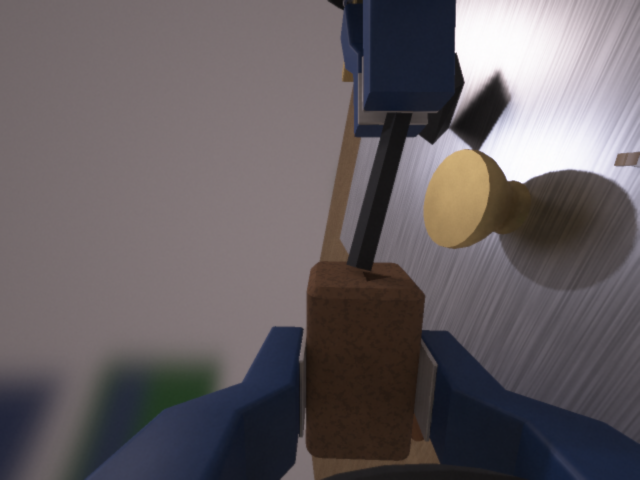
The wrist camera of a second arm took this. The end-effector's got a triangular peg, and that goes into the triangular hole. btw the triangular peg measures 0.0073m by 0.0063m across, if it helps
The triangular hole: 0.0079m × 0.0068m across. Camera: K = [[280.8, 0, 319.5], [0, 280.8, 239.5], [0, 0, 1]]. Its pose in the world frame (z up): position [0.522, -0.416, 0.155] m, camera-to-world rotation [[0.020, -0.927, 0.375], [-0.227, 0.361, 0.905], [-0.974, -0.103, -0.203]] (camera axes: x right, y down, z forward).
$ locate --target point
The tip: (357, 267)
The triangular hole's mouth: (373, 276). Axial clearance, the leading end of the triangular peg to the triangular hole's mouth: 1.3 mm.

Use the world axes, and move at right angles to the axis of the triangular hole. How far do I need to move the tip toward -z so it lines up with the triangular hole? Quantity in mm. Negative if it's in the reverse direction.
3.4
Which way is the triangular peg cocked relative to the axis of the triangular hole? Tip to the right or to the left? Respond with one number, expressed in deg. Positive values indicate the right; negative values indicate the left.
-12
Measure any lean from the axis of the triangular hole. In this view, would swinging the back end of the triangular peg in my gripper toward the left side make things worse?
No
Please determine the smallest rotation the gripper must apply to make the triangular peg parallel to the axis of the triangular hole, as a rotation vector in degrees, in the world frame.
[-8, -15, -11]
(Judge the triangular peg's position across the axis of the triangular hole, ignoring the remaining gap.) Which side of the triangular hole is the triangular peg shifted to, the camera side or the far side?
The far side, 2.1 mm.
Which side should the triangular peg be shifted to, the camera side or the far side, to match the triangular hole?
The camera side, 2.1 mm.
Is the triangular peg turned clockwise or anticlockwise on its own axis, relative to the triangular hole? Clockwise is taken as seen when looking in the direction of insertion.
anticlockwise
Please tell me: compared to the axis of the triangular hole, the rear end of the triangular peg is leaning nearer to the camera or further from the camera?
further
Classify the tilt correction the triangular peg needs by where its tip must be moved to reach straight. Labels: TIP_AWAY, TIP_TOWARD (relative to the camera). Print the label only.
TIP_AWAY
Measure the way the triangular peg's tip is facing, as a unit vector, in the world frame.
[-0.92, 0.36, 0.17]
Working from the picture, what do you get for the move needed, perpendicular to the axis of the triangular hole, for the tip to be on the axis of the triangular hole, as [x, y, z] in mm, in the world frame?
[-1.6, -3.2, -3.4]
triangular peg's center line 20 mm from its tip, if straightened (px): (360, 194)
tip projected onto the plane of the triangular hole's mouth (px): (357, 272)
